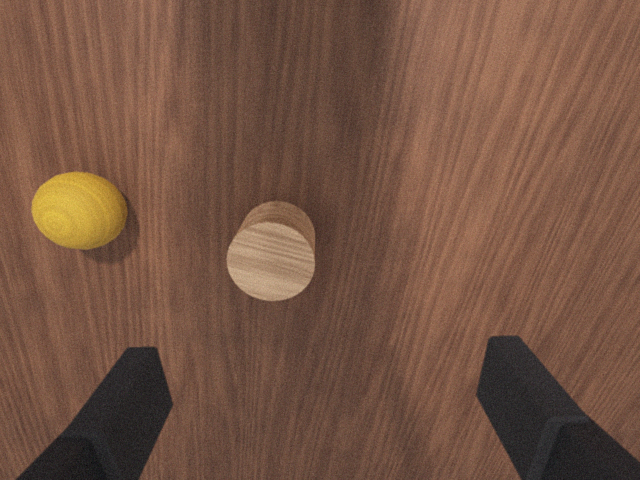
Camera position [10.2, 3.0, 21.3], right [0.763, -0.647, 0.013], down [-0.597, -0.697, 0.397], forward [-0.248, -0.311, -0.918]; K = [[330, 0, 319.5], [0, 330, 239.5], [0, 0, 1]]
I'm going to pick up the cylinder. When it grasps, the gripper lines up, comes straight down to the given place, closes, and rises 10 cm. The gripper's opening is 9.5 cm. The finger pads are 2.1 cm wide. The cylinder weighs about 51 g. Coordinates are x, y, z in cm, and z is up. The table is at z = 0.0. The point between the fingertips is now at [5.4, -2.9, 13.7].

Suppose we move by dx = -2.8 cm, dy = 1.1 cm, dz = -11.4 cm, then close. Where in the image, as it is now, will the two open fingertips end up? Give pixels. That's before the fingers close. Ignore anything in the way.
[198, 248] and [349, 243]

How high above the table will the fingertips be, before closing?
2.3 cm

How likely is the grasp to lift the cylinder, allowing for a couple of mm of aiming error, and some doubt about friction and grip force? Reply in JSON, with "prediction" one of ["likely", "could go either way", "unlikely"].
{"prediction": "likely"}

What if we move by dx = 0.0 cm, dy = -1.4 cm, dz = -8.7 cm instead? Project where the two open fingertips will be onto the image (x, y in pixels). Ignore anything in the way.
[251, 269] and [421, 264]
